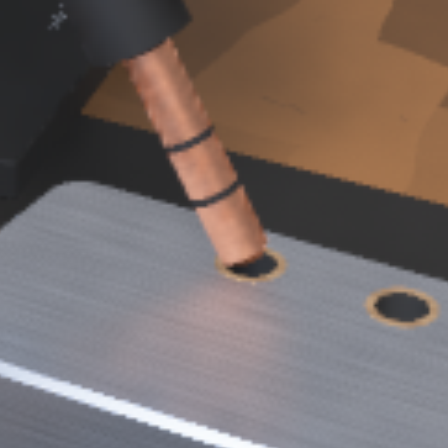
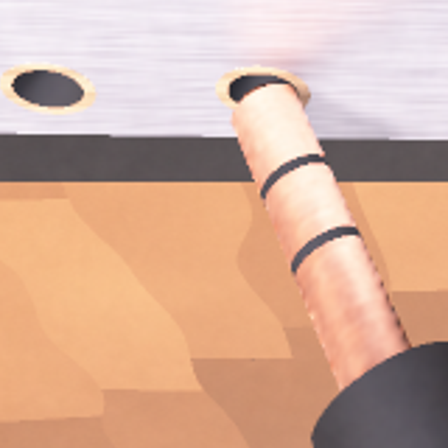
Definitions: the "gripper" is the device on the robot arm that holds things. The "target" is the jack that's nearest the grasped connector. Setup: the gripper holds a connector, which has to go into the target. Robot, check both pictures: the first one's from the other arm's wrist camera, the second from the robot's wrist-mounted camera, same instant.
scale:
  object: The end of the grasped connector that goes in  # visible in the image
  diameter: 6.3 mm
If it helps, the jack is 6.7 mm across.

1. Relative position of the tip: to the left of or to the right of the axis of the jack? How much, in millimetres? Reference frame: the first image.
left, 0.4 mm
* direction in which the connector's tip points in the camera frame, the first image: [0.41, 0.85, 0.32]
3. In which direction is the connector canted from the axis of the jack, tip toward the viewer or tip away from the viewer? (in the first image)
toward
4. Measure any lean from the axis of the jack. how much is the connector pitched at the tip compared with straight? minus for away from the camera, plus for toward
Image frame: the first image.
+10.7°
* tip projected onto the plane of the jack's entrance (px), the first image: [247, 266]
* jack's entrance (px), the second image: [263, 92]
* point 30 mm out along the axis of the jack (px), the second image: [200, 443]
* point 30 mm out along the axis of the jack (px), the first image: [262, 41]
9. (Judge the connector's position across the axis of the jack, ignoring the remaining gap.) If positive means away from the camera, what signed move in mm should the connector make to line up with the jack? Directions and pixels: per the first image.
+0.7 mm
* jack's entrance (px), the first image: [250, 263]
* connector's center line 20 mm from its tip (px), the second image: [341, 287]
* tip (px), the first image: [247, 257]
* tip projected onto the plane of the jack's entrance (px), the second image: [262, 87]
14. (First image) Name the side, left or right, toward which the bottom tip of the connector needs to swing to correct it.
left
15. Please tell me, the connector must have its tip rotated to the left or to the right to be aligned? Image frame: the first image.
To the left.
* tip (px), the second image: [260, 99]
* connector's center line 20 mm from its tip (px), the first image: [178, 115]
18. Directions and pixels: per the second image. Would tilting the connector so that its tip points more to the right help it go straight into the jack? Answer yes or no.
yes
